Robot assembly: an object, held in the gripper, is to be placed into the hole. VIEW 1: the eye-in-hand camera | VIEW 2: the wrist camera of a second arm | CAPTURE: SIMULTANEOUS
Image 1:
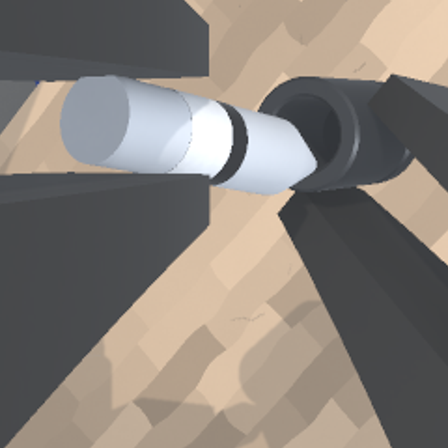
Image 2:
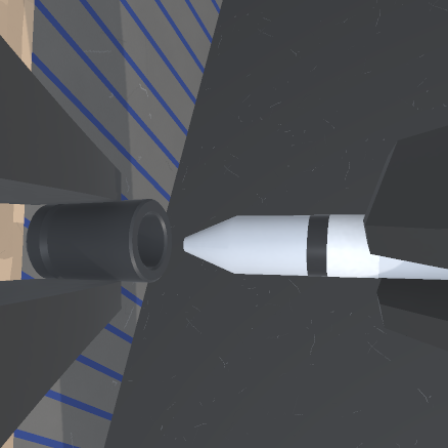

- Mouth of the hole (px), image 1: (303, 134)
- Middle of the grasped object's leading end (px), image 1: (308, 164)
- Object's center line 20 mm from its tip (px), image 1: (202, 141)
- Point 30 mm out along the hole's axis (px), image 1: (179, 138)
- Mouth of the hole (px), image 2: (152, 240)
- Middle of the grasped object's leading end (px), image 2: (185, 244)
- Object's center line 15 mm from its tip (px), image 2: (286, 245)
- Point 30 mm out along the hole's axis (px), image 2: (336, 238)
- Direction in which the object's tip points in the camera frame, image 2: [-0.91, -0.04, 0.42]
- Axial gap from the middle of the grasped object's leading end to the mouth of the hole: 9 mm
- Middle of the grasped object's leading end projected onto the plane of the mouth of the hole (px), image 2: (135, 244)
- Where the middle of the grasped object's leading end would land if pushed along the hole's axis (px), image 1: (339, 162)
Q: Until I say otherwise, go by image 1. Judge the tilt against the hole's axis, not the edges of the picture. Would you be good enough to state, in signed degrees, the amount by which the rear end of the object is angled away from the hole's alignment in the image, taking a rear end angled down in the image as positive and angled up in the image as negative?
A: -9°
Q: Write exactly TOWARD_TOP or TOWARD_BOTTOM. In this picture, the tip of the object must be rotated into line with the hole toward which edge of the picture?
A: TOWARD_TOP
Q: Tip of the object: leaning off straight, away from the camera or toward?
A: Toward
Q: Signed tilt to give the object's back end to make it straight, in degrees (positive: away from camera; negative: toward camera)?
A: -8°
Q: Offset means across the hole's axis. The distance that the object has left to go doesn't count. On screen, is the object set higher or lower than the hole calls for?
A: lower
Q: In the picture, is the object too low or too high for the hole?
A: It's too low in the picture.
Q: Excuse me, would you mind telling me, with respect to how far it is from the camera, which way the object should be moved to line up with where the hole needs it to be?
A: Farther from the camera
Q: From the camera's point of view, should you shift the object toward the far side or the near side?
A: The far side
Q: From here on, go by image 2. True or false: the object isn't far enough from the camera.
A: True
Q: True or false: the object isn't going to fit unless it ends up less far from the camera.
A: False
